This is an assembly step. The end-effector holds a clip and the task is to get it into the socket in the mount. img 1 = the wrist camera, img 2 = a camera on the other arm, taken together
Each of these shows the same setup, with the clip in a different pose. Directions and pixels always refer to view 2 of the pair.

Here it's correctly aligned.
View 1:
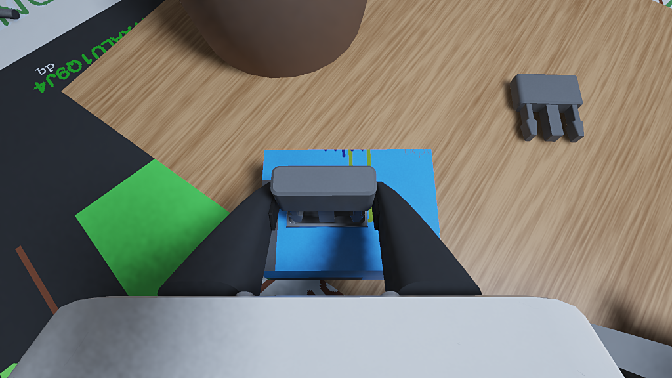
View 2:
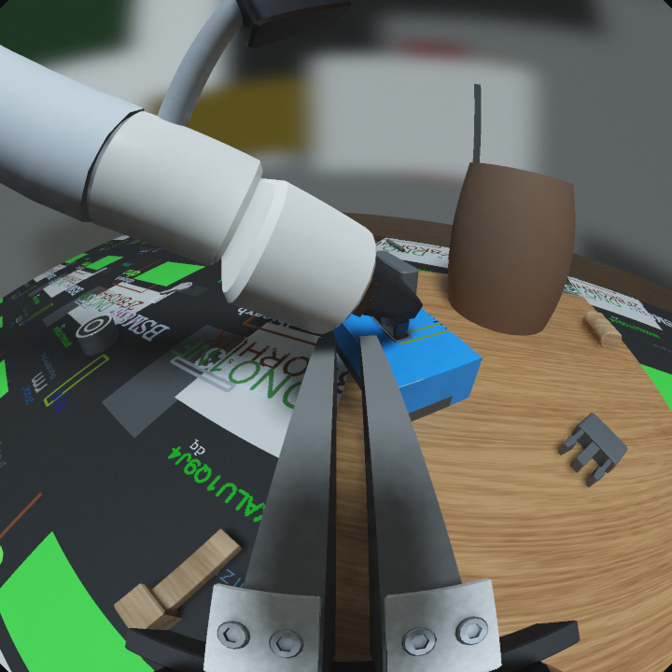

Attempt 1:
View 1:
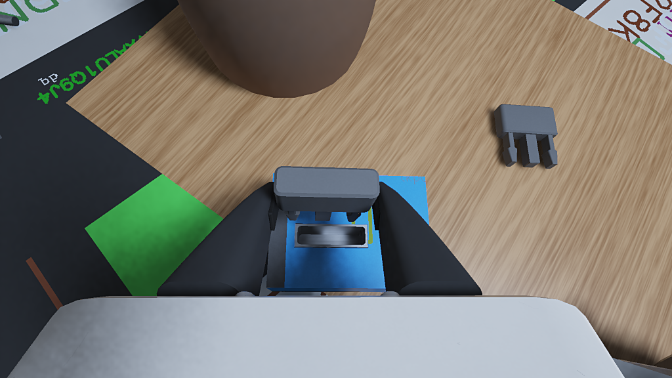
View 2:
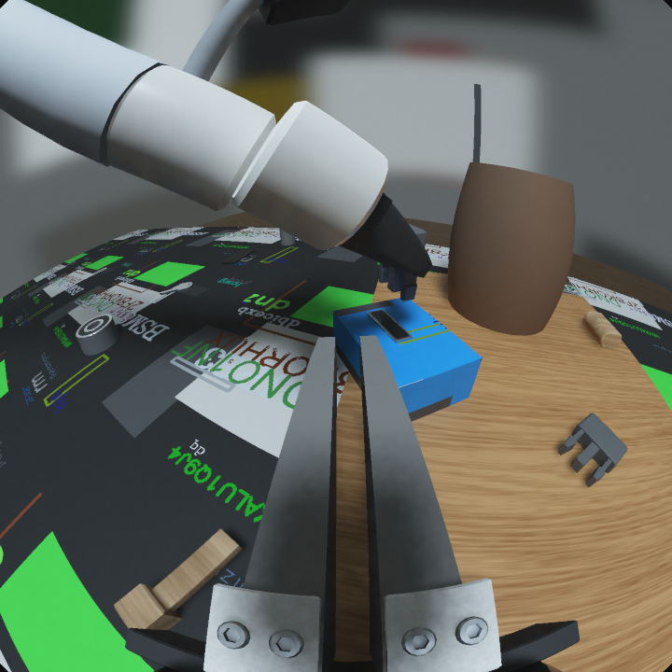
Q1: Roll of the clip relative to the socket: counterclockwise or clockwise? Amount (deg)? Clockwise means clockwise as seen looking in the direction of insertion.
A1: 0°
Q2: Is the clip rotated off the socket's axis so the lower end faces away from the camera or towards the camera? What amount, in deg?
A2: 1° away
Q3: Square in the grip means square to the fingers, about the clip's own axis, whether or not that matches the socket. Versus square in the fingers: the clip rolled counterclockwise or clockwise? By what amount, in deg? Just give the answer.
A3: 0°
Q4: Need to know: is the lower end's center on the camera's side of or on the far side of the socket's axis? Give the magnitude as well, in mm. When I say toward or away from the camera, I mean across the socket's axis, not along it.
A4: 7.6 mm to the far side
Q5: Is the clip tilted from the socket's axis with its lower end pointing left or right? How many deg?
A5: 1° left
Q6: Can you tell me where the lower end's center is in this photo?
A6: (395, 289)
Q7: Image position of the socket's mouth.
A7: (388, 323)
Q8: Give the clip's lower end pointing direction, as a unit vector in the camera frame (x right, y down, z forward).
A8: [0.02, 0.82, 0.57]
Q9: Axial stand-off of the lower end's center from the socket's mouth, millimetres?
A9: 19.0 mm

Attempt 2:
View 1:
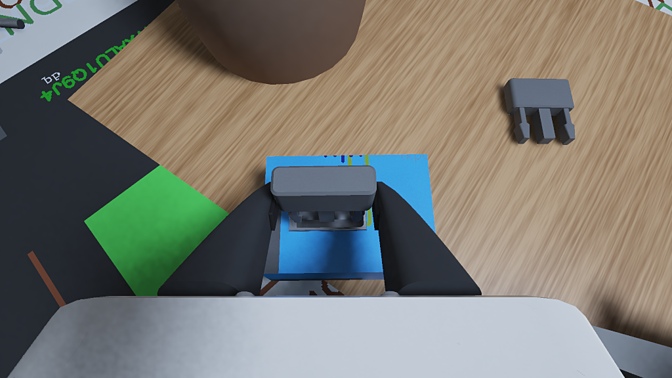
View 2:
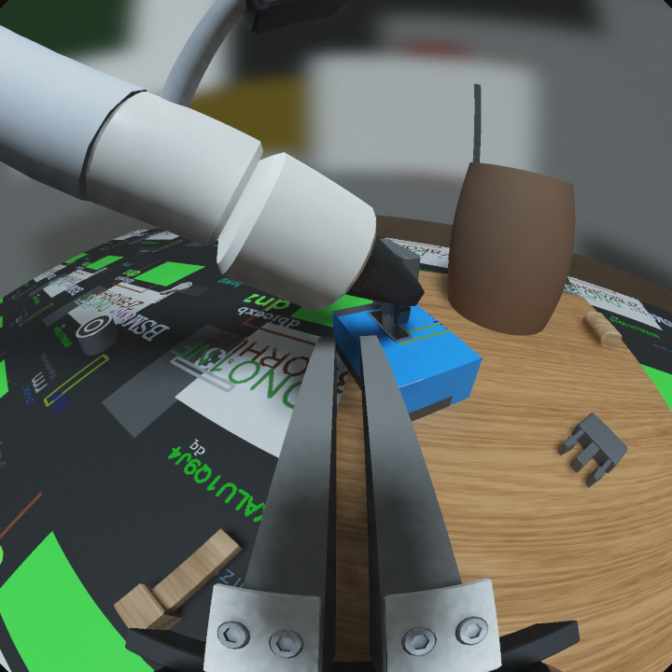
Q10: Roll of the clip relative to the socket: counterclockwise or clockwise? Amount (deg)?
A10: 0°
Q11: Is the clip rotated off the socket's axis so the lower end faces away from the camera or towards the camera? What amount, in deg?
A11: 0°
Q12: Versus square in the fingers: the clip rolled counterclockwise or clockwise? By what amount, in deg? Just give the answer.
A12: 1° counterclockwise
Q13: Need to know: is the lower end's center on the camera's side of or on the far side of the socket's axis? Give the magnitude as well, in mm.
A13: 0.1 mm to the camera's side
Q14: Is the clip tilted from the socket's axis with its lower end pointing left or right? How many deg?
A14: 1° left
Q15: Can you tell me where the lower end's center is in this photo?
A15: (389, 312)
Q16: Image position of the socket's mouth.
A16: (388, 323)
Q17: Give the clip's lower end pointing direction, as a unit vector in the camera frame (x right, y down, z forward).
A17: [0.01, 0.83, 0.55]
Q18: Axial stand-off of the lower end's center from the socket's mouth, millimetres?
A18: 7.6 mm
